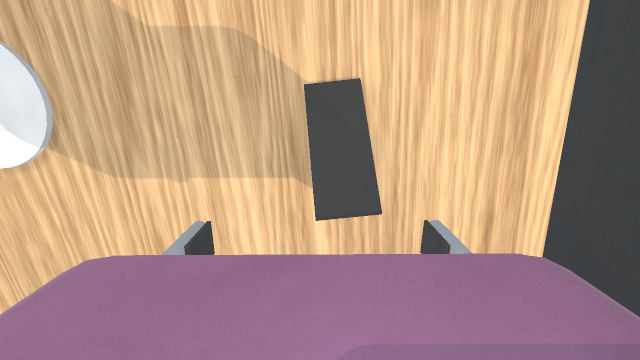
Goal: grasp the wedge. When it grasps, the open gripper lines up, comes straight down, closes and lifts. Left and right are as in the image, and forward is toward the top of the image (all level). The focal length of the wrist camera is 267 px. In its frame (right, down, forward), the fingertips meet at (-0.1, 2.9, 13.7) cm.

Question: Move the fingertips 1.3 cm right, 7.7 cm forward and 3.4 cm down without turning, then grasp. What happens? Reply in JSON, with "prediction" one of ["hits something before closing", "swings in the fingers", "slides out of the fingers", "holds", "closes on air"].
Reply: {"prediction": "closes on air"}

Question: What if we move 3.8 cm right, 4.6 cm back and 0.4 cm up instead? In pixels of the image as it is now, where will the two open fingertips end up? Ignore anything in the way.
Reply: (290, 314) and (484, 313)

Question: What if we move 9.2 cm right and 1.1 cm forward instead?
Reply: (394, 217) and (604, 216)
